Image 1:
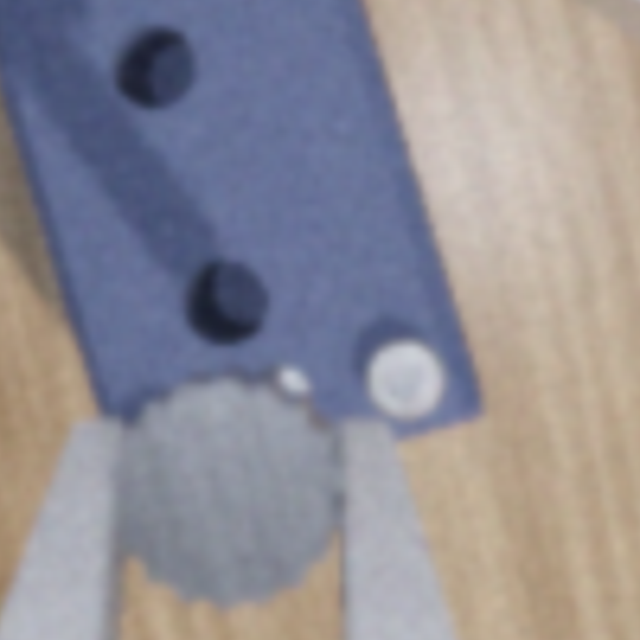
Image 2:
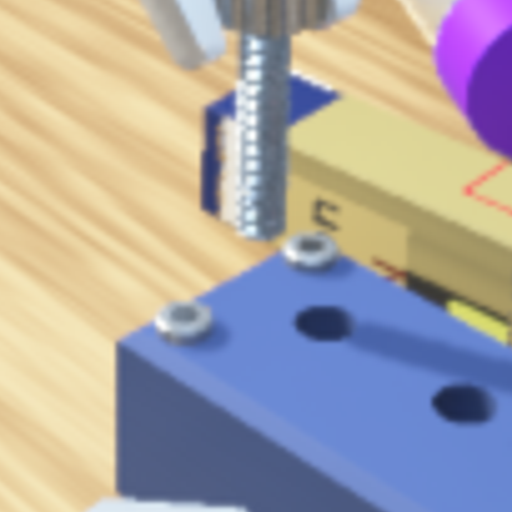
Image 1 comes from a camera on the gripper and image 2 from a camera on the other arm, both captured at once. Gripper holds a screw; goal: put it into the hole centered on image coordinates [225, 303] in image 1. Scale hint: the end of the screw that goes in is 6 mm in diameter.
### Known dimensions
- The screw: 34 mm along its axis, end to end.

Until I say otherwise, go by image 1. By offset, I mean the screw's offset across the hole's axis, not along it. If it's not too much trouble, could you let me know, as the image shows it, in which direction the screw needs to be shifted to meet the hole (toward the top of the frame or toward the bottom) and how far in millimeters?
Toward the top of the frame, 6.9 mm

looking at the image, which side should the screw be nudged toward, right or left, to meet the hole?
left

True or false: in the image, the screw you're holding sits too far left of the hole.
False

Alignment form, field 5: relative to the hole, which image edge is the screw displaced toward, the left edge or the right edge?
Right edge

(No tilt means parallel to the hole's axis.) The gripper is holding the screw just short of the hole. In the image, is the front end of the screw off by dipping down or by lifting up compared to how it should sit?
up

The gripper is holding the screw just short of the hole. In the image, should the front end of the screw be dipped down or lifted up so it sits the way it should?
down

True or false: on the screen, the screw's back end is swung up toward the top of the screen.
False
